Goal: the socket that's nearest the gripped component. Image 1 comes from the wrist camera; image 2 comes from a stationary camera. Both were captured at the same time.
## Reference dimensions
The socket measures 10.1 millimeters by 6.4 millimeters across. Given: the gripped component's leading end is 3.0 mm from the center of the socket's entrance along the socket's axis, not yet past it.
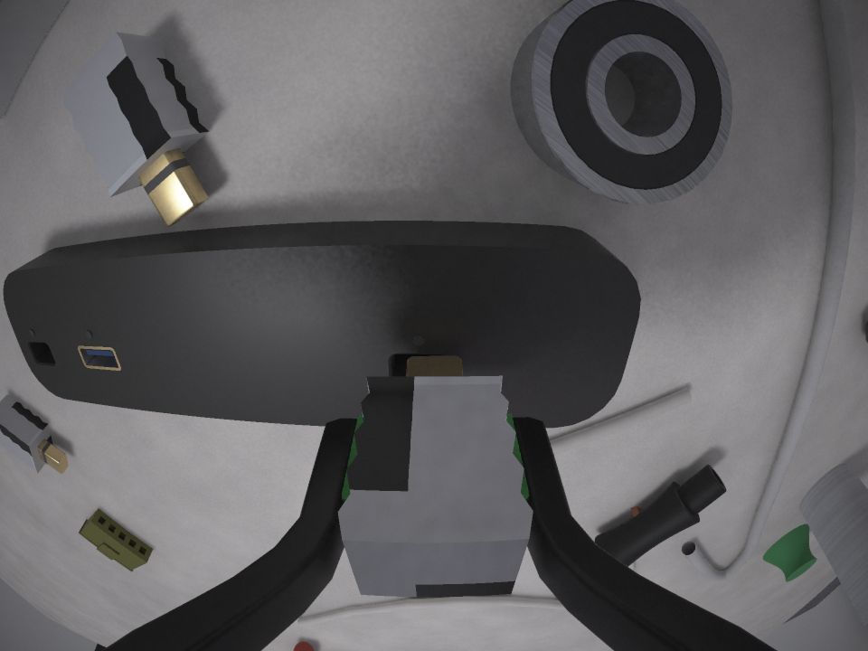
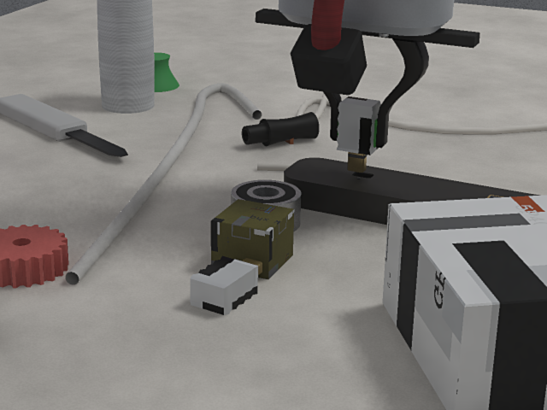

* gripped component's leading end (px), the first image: x=434, y=368
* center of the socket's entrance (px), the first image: x=418, y=370
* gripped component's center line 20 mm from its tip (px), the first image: x=435, y=452
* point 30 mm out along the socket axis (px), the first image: x=412, y=504
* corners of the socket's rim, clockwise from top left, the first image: x=390, y=355, x=446, y=355, x=445, y=384, x=391, y=383
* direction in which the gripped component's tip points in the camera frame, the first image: [0.00, -0.49, 0.87]
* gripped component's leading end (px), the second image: x=356, y=170
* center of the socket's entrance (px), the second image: x=362, y=174
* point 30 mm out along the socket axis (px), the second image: x=365, y=121
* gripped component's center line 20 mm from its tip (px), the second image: x=358, y=134
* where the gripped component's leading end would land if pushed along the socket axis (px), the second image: x=356, y=175
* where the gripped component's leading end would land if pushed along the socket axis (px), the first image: x=434, y=359

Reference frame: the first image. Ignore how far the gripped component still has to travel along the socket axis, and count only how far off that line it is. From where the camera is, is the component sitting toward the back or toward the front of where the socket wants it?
front

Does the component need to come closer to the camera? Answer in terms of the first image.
No.

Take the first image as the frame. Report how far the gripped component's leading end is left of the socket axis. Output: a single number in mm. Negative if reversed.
-2.8

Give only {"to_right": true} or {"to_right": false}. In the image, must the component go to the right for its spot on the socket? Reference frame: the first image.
{"to_right": false}

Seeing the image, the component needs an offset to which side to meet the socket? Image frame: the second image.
The right
